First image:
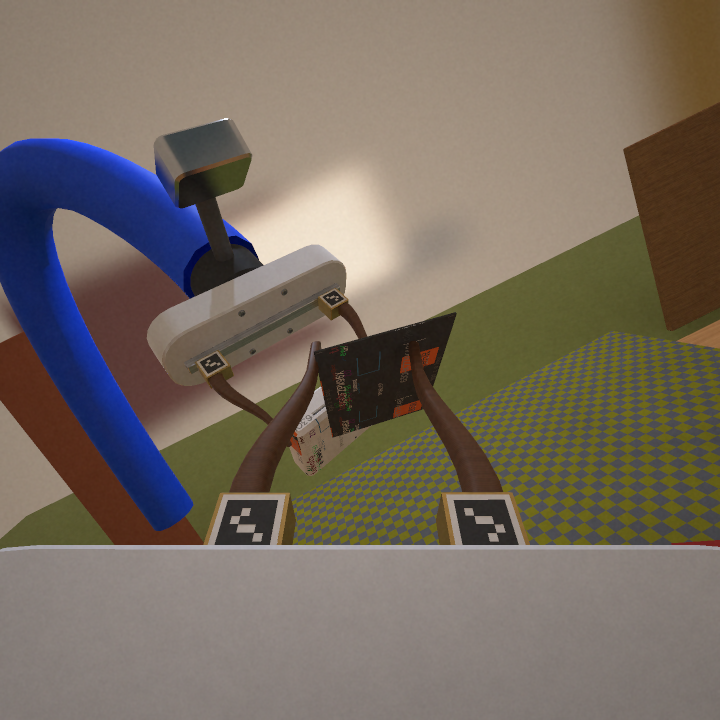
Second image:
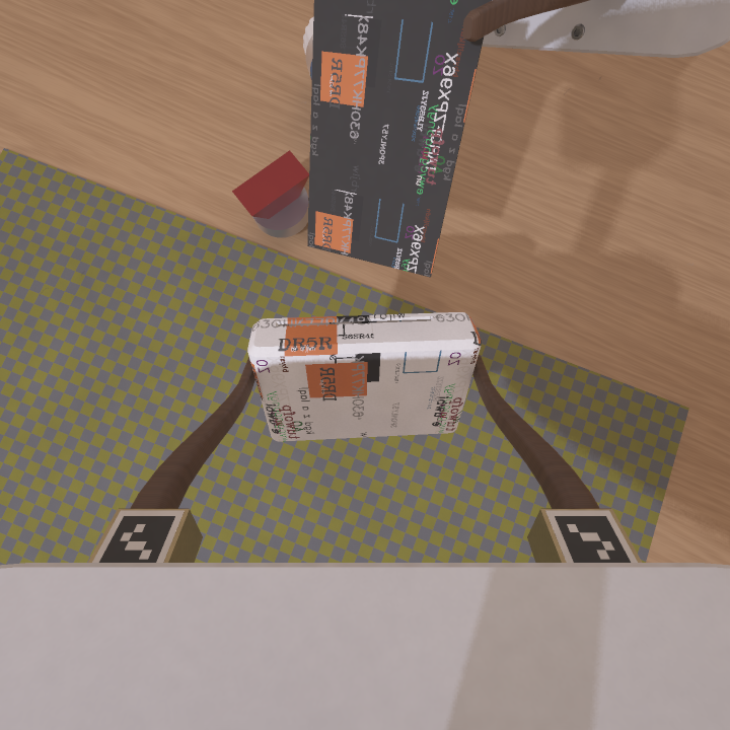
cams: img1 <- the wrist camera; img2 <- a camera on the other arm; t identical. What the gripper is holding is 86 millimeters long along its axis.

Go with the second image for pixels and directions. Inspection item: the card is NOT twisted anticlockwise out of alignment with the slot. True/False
True

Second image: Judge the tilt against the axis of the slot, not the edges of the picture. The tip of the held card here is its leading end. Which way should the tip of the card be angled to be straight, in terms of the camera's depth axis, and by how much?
Away from the camera, 10°

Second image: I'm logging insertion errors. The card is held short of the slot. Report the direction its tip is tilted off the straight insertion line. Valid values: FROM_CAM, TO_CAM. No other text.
TO_CAM

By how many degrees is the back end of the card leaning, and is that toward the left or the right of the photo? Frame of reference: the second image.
6°, toward the right.

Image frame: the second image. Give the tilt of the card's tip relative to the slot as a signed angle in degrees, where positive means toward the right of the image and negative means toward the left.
-6°

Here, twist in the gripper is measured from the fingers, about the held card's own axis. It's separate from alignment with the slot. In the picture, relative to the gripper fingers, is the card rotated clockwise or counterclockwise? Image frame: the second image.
It's rotated counterclockwise.

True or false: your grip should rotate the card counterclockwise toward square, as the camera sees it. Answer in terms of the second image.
False

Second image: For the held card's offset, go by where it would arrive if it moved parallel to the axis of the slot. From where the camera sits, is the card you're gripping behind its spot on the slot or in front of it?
Behind
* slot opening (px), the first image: (347, 387)
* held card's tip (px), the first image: (379, 422)
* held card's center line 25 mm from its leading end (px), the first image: (381, 403)
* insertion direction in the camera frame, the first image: [0.04, 0.67, 0.74]
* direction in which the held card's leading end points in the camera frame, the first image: [0.01, 0.51, 0.86]
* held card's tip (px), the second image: (366, 261)
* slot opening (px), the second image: (355, 321)
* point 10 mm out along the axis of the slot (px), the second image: (355, 297)
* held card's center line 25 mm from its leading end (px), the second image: (374, 196)
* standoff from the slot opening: 4.5 mm
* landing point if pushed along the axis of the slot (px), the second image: (366, 270)
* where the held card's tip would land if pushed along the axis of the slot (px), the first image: (379, 426)
